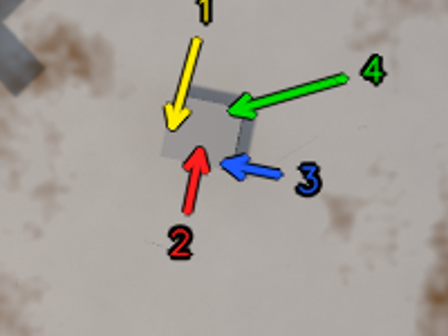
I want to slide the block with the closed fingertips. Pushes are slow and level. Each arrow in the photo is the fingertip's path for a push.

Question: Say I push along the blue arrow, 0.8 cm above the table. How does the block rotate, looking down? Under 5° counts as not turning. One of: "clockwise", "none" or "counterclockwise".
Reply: clockwise
